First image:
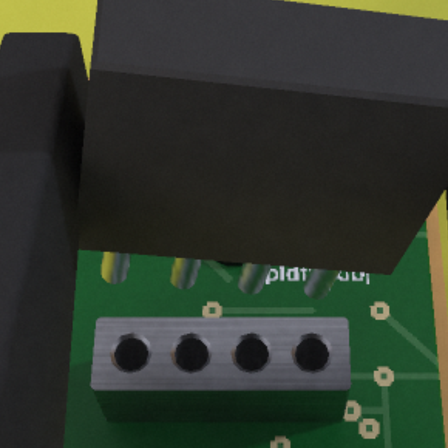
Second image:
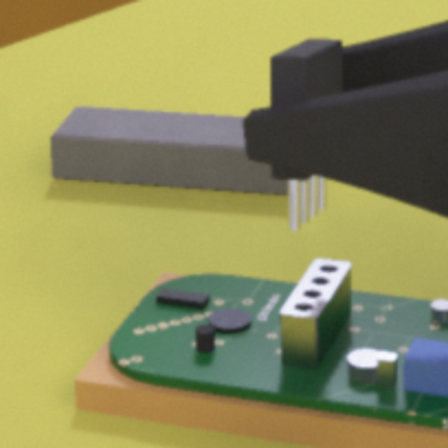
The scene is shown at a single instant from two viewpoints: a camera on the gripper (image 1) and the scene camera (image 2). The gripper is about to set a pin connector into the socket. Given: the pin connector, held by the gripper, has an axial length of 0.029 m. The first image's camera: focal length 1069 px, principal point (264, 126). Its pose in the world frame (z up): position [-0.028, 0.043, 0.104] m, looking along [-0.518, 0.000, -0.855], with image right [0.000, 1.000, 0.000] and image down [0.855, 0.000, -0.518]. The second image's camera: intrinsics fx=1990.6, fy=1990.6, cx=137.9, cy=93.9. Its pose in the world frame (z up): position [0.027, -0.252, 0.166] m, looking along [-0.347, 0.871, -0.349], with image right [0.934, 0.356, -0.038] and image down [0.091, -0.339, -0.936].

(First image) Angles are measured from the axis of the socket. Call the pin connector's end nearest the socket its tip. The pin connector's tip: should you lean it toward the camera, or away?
away
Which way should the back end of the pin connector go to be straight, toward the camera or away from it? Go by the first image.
Toward the camera, by 2°.
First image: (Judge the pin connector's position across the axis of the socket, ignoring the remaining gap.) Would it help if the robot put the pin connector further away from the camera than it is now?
No
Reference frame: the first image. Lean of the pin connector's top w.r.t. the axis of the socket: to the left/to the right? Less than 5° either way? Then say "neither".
Right
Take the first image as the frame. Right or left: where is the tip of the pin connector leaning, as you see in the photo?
left
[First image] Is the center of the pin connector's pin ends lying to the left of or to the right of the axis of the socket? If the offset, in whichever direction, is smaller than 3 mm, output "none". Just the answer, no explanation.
none
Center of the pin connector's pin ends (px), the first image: (216, 279)
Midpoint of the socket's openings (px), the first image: (221, 352)
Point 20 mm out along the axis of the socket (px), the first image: (211, 253)
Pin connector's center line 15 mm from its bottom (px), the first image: (252, 176)
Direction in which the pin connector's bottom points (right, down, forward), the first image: [-0.19, 0.55, 0.81]
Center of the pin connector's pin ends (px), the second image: (308, 218)
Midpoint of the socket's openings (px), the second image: (316, 287)
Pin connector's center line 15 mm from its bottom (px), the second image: (307, 129)
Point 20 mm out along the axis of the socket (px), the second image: (315, 177)
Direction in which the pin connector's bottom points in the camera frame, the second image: [0.02, 0.99, 0.16]
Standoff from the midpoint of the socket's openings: 12.5 mm
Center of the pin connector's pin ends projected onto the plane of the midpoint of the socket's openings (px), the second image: (309, 286)
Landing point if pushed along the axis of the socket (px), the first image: (222, 338)
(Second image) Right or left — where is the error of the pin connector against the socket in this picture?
Left
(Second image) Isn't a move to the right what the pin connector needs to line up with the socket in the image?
Yes
